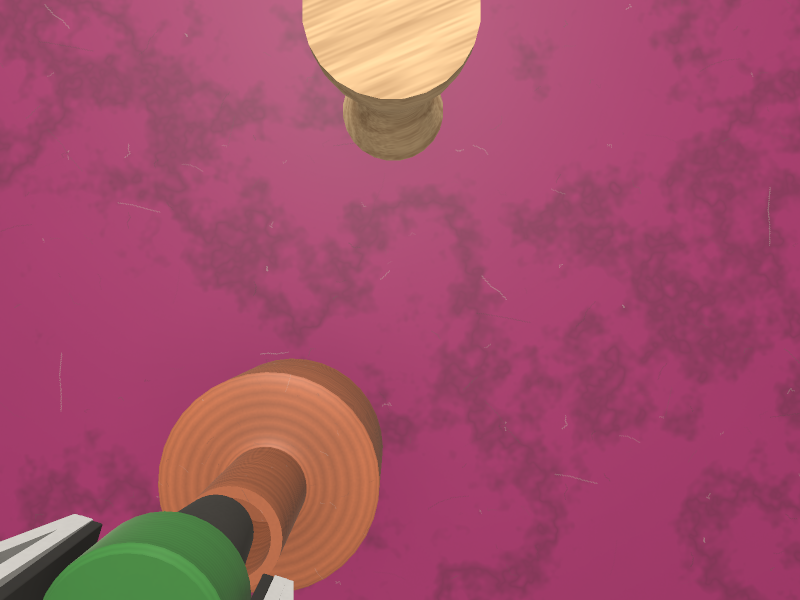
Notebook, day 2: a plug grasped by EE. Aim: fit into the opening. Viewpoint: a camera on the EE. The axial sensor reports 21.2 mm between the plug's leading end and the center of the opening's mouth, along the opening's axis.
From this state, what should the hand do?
Shift the plug 4 mm left and 12 mm toward the bottom of the picture. Then push it straight in.
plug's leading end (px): (215, 532)
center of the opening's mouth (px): (229, 538)
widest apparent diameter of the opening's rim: 82 px
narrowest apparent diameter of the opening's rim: 82 px
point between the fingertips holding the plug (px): (172, 583)
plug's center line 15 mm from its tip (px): (183, 574)
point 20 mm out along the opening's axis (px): (196, 586)
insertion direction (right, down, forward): [0.00, 0.00, 1.00]
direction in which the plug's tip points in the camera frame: [0.00, 0.00, 1.00]
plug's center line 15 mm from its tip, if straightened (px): (183, 574)
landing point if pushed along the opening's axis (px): (247, 491)
